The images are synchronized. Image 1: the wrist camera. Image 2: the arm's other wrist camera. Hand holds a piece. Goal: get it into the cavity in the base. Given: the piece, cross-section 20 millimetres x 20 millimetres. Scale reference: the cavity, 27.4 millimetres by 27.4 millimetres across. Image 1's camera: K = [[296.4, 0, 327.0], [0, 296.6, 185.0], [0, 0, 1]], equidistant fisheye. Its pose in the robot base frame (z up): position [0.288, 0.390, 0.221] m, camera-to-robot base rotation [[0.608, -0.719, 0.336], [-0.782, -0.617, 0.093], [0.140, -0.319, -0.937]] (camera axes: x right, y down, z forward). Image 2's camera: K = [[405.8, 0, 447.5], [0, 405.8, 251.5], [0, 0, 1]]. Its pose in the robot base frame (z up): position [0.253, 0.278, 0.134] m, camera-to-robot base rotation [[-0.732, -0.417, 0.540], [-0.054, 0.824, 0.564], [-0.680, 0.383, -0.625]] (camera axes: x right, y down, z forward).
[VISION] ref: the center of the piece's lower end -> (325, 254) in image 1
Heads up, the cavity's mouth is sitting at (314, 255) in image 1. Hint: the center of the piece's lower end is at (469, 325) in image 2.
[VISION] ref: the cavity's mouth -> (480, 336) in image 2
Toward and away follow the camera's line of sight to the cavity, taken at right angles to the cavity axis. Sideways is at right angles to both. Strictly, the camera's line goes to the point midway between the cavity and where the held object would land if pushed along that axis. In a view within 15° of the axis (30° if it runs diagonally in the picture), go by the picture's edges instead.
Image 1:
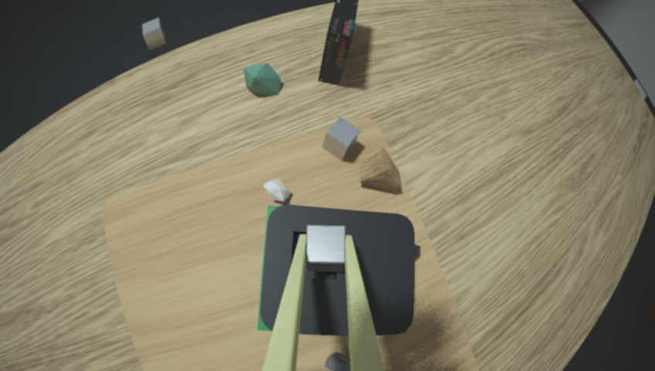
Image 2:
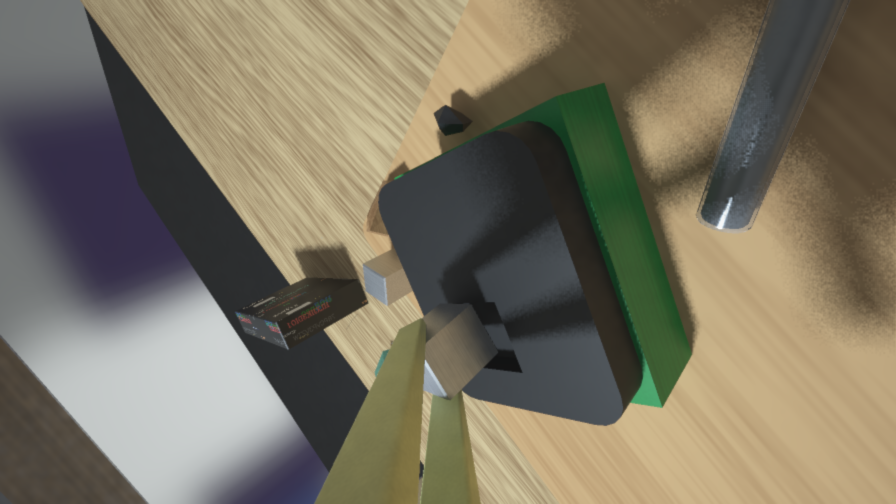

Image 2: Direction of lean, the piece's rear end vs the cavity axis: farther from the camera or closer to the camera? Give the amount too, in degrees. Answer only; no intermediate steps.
farther, 10.2°
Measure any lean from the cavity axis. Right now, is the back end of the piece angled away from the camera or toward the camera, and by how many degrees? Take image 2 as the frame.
Away from the camera, 10.2 degrees
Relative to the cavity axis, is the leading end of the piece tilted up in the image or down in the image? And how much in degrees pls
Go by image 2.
up, 3.7°
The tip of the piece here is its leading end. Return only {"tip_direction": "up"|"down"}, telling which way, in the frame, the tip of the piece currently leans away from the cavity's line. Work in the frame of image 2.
{"tip_direction": "up"}
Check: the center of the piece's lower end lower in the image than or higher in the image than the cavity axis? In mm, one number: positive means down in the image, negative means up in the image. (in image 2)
-5.7
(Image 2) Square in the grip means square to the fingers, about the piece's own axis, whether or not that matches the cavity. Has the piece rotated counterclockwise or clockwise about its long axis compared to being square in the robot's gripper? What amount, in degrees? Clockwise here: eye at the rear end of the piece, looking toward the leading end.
0.0°
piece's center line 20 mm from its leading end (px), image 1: (325, 246)
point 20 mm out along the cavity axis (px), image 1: (318, 252)
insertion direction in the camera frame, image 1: [-0.14, 0.32, 0.94]
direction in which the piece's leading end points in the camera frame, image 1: [-0.01, 0.45, 0.89]
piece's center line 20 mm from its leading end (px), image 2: (428, 361)
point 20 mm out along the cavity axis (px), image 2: (443, 367)
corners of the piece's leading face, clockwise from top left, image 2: (443, 303), (472, 304), (497, 349), (466, 343)
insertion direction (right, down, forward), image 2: [0.68, -0.38, 0.63]
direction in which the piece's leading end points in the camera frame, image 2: [0.70, -0.52, 0.49]
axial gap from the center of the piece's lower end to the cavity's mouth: 2.6 mm
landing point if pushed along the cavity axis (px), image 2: (473, 322)
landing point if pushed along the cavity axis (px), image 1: (324, 255)
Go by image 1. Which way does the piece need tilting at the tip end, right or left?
Left
